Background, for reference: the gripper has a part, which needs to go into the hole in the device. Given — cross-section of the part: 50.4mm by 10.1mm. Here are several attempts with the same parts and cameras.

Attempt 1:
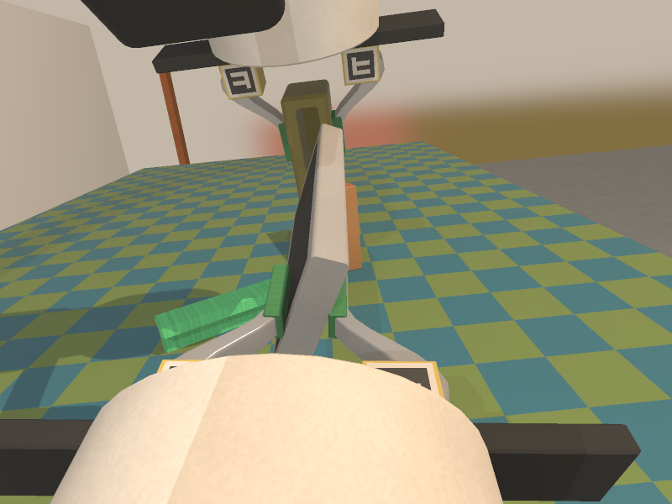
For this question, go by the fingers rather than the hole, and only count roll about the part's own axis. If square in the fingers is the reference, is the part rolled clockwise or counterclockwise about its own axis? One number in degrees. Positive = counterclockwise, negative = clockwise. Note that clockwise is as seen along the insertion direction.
-17
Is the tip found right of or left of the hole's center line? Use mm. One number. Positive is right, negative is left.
2.5
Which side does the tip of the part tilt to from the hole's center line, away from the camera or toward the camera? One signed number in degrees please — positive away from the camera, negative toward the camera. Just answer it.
0
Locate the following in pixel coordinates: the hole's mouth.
[314, 158]
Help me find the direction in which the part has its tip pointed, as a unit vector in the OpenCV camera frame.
[0.00, -0.59, 0.81]

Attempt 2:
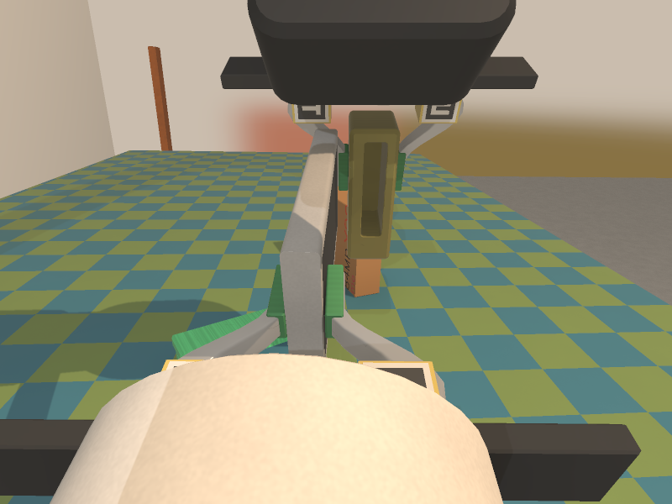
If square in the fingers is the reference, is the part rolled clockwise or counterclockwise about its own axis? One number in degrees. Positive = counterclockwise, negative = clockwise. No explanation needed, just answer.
0
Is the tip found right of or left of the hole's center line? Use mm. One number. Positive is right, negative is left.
-22.0
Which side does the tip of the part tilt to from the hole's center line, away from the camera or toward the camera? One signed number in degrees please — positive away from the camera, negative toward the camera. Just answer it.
2
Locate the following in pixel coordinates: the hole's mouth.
[373, 193]
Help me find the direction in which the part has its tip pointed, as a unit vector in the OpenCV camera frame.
[0.05, -0.56, 0.83]

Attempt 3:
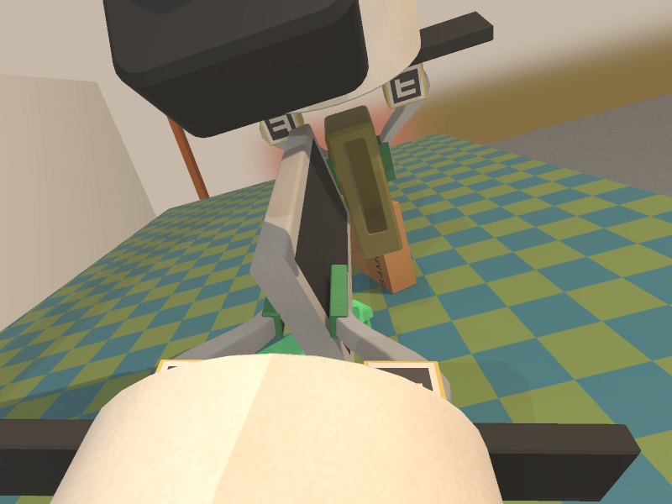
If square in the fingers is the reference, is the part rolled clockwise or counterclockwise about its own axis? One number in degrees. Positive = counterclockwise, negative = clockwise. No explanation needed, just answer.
22
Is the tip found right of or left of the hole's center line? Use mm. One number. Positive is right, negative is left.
-20.5
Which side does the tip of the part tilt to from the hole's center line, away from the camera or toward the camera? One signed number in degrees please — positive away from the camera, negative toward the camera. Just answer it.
-1
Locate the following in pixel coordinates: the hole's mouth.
[366, 190]
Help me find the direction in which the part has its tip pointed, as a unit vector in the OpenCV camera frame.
[0.01, -0.59, 0.81]

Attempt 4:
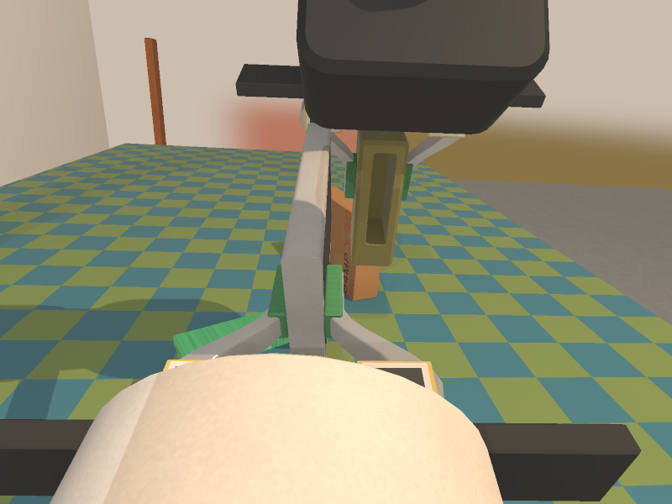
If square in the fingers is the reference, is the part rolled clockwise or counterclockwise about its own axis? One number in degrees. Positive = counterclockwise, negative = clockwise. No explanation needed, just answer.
0
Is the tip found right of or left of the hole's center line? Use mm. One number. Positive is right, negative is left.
-28.2
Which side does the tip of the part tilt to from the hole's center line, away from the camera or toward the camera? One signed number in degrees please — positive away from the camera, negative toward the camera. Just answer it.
0
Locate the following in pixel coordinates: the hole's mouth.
[380, 202]
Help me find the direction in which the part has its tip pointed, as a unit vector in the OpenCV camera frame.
[0.01, -0.59, 0.81]

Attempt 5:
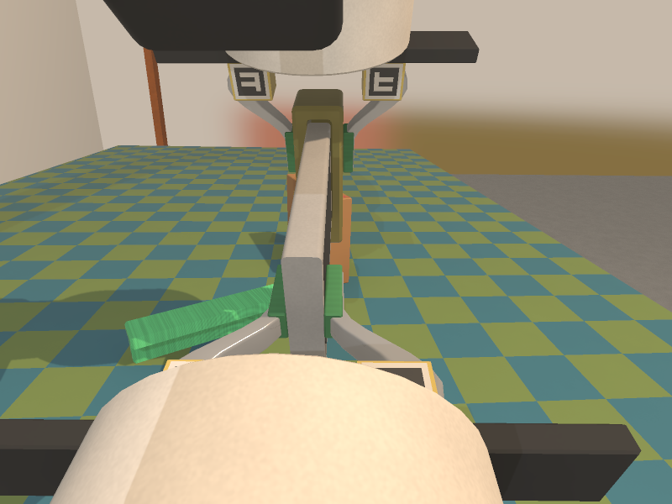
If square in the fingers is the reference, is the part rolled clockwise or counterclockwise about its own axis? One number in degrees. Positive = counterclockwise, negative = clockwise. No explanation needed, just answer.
0
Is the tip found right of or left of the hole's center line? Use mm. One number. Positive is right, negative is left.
0.0
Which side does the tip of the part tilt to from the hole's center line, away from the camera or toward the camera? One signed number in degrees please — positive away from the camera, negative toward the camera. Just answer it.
0
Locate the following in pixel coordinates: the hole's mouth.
[320, 173]
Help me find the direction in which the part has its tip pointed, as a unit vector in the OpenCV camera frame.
[0.01, -0.59, 0.81]

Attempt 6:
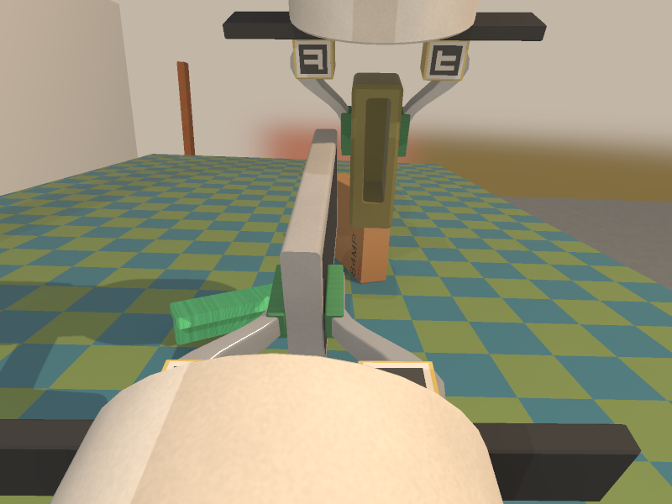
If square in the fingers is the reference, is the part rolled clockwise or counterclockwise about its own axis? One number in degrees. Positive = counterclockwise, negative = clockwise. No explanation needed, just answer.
0
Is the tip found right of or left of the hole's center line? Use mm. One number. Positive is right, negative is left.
-22.0
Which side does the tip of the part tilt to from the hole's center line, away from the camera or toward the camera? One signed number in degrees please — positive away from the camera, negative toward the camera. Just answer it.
0
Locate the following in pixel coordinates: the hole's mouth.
[375, 154]
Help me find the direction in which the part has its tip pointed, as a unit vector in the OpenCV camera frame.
[0.05, -0.56, 0.83]

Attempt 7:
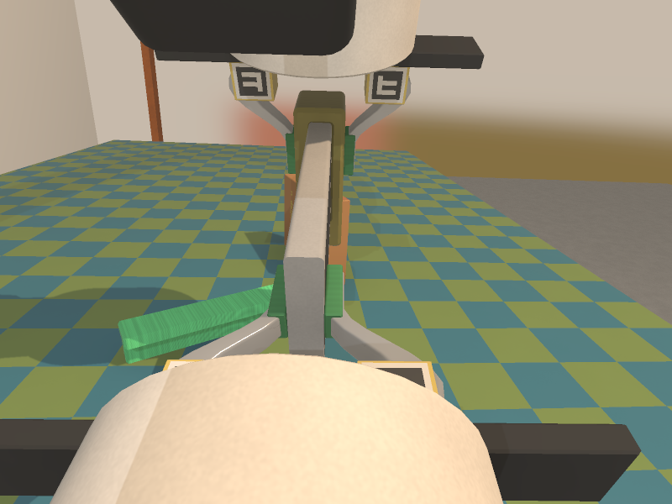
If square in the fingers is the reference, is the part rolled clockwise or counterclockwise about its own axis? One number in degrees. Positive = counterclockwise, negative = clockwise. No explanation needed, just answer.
-1
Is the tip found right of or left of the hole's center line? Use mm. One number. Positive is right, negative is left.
-0.3
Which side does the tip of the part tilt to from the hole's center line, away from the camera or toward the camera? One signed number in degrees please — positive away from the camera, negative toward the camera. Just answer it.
0
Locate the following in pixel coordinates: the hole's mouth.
[320, 176]
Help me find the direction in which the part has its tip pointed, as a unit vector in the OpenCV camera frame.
[0.01, -0.59, 0.81]

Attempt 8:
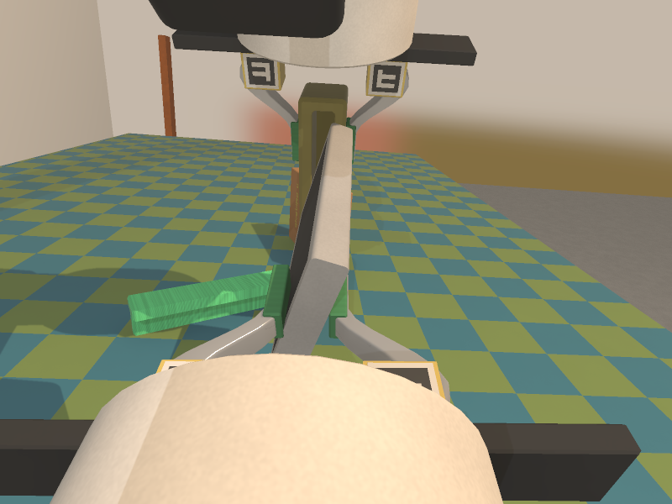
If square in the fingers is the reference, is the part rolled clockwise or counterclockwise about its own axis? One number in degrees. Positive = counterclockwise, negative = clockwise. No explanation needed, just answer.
-19
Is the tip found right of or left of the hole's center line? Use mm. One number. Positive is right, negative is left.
2.5
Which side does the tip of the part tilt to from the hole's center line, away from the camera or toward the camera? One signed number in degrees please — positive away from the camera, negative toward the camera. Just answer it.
0
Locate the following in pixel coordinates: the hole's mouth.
[322, 162]
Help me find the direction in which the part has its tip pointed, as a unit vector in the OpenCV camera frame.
[0.04, -0.59, 0.80]
